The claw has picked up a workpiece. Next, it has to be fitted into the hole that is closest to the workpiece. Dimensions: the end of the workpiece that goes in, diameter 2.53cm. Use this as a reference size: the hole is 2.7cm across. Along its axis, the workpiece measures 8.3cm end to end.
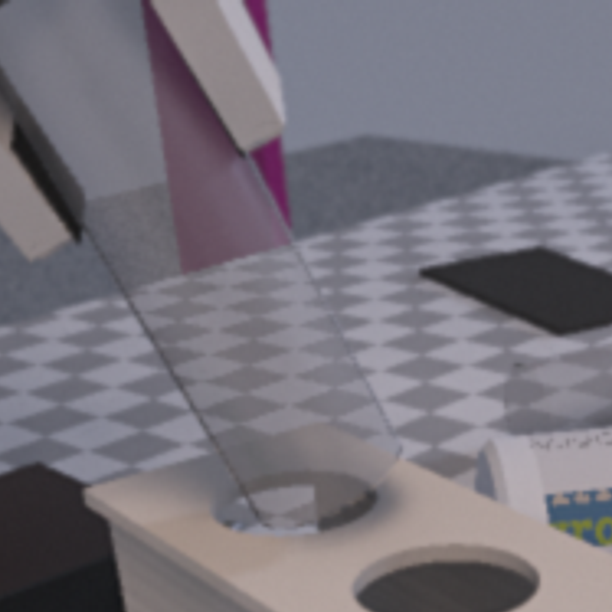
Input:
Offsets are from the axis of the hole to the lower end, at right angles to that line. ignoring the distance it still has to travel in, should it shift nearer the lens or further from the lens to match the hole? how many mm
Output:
further from the lens, 6.6 mm
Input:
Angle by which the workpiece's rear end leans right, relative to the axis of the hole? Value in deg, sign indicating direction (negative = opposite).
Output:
-23
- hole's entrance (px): (294, 501)
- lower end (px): (332, 486)
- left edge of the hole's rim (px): (209, 509)
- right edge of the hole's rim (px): (377, 494)
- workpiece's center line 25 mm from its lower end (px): (251, 343)
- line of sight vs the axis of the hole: 68°
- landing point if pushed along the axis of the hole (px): (335, 514)
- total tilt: 23°
